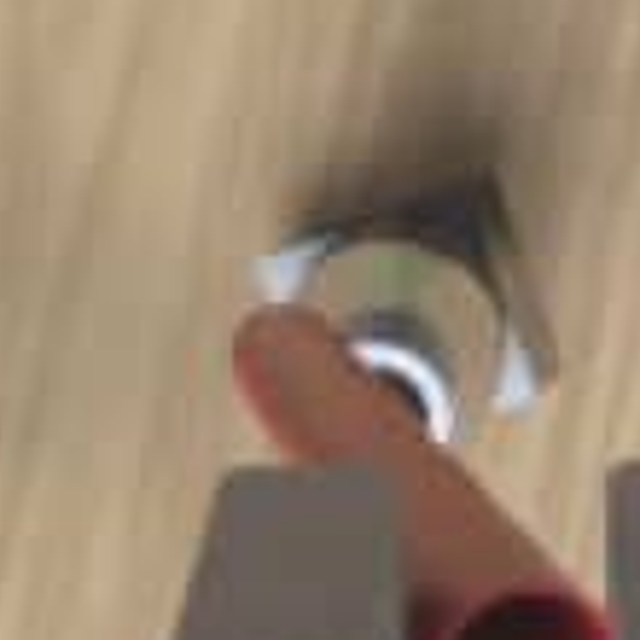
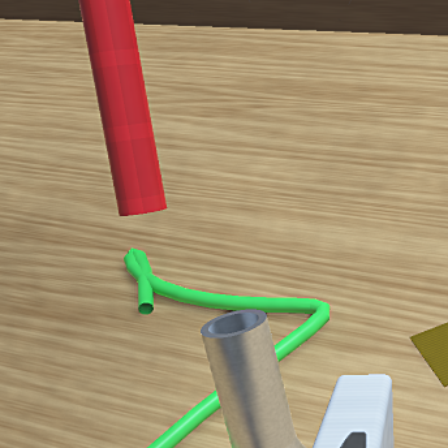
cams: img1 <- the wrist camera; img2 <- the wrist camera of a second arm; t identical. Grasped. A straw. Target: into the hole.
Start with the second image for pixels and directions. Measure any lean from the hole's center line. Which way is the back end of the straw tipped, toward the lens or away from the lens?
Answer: Away from the lens
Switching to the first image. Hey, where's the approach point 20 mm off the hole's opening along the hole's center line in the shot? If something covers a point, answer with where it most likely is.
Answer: (365, 454)
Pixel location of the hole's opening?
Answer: (373, 420)
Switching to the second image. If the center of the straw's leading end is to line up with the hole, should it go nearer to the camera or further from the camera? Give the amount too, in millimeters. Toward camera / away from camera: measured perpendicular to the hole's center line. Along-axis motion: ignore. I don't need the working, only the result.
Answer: further, 1 mm
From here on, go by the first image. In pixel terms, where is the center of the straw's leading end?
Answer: (284, 357)
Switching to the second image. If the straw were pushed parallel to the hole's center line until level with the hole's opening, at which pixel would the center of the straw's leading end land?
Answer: (179, 339)
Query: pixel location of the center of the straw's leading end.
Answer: (143, 212)
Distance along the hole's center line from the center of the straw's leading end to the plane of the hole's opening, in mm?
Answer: 30 mm
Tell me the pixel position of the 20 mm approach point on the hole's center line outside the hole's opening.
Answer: (212, 241)
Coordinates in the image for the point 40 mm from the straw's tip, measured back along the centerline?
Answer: (108, 21)
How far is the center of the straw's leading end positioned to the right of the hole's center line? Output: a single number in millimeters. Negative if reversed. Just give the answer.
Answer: -12
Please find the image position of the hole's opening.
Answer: (233, 323)
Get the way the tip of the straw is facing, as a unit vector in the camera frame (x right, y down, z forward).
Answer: [0.13, 0.98, 0.15]
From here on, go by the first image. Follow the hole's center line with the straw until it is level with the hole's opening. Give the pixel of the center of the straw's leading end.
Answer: (304, 316)
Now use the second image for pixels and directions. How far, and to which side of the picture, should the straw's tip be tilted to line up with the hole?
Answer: 5° to the right
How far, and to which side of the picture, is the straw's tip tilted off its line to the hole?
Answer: 5° to the left
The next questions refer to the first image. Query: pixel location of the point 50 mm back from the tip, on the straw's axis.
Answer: (352, 446)
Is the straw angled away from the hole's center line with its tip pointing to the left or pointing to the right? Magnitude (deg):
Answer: left, 10°
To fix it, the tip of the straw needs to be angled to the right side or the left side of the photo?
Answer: It needs to be angled to the right side.
